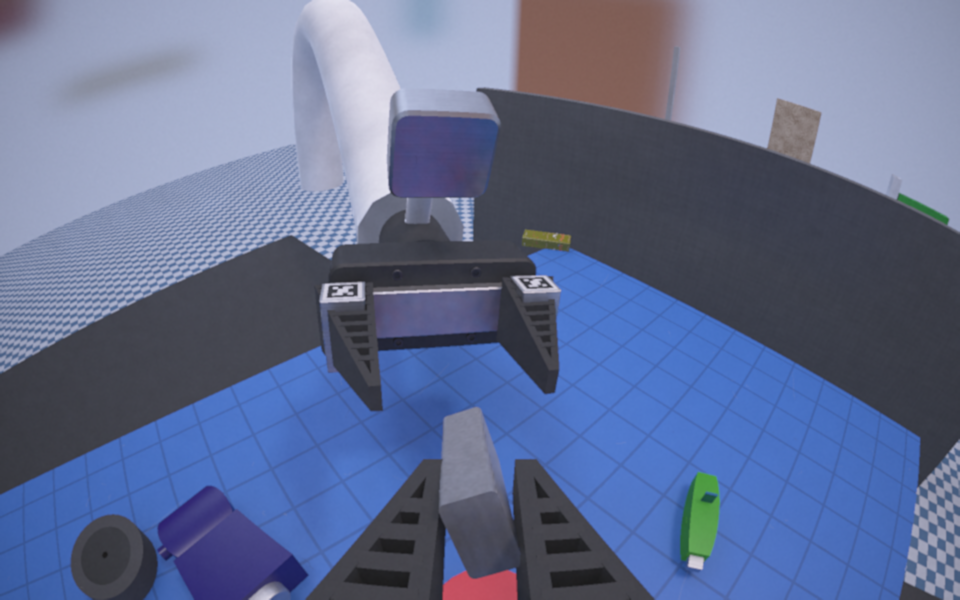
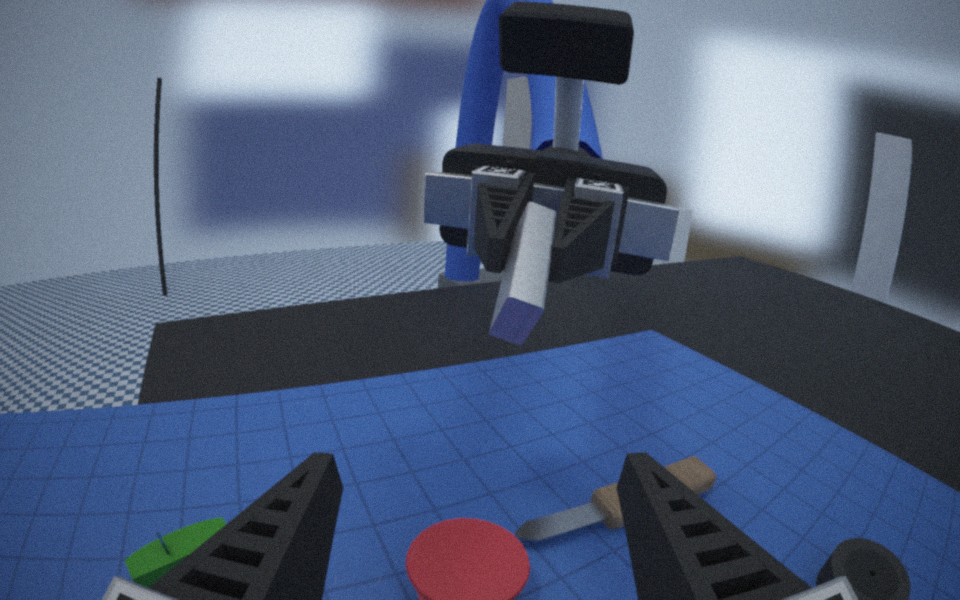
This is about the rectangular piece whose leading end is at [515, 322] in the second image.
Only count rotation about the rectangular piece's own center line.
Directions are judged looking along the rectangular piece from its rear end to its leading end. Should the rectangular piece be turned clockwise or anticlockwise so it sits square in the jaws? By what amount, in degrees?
clockwise, 18°
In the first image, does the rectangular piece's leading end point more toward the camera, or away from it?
away
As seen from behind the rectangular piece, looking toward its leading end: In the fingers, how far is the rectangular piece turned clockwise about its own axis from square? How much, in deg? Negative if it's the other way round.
-18
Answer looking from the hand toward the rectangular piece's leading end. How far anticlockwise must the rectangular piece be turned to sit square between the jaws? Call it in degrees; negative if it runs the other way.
-18
